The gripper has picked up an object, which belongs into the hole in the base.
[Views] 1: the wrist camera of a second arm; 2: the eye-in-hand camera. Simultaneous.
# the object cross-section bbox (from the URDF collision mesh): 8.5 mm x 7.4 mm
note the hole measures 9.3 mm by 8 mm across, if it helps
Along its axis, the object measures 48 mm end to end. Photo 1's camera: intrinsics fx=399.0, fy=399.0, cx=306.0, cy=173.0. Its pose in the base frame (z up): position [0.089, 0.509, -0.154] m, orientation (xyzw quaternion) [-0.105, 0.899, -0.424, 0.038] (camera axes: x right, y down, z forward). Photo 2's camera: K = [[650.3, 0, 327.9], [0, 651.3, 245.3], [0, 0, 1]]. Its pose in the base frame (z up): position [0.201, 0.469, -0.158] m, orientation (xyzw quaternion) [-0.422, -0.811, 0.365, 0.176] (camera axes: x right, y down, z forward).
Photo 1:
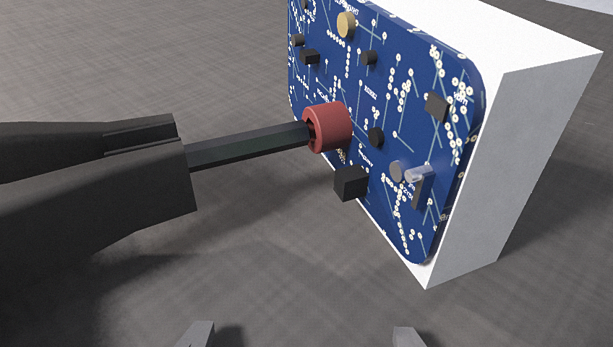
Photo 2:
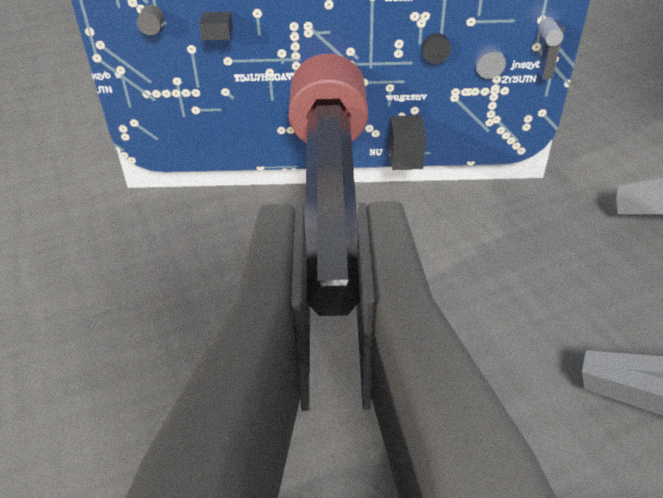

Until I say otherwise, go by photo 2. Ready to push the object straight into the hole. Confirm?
Yes. It's lined up and straight, so guide it straight in.
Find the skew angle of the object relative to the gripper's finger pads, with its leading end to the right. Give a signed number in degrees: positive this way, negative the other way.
0
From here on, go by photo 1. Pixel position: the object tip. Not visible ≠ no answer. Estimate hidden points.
(306, 132)
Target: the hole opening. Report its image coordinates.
(310, 130)
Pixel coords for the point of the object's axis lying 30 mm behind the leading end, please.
(215, 152)
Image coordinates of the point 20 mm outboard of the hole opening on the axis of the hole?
(251, 144)
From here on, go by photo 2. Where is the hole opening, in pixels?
(328, 116)
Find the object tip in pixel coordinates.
(328, 120)
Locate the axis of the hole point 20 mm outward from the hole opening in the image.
(329, 176)
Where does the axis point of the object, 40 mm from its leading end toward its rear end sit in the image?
(332, 261)
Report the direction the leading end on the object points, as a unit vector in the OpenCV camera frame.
[-0.01, -0.67, 0.74]
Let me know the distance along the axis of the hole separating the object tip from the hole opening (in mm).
1.5 mm
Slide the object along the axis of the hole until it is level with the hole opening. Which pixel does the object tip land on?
(328, 116)
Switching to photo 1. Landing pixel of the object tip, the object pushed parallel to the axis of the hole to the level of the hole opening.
(310, 131)
